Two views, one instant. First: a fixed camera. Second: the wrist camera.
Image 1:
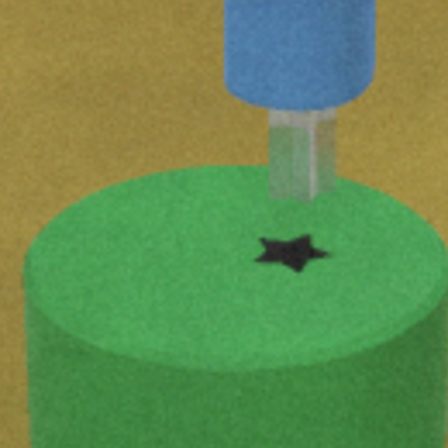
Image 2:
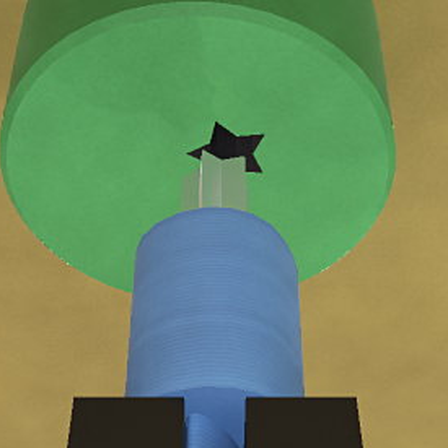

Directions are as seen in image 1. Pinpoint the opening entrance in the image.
(291, 252)
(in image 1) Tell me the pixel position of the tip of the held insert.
(299, 190)
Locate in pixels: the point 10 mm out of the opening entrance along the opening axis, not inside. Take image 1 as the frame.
(291, 198)
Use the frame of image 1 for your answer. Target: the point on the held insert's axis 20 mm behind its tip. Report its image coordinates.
(299, 79)
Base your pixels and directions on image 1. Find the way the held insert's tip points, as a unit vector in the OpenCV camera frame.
[-0.02, 0.88, 0.47]
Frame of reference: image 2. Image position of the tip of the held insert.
(217, 174)
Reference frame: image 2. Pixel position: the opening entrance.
(229, 153)
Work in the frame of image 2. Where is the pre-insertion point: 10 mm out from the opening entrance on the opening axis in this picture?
(229, 194)
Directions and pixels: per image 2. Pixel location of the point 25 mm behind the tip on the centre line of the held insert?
(216, 290)
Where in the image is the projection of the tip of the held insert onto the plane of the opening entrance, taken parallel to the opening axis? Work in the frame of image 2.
(218, 135)
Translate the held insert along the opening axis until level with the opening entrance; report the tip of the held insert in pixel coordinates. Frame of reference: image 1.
(299, 240)
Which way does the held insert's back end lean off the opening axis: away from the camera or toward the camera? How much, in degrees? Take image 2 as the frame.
0.0°
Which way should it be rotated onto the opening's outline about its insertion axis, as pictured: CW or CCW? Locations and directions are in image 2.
CW
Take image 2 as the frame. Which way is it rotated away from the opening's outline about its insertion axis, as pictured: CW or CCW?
CCW
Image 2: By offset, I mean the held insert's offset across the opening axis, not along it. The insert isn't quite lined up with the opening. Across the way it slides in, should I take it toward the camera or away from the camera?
away
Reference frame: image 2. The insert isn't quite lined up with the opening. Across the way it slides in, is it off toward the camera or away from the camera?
toward
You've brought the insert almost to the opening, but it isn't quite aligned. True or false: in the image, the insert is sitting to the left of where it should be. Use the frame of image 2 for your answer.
True
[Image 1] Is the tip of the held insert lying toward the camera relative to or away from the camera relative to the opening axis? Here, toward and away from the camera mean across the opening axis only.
away
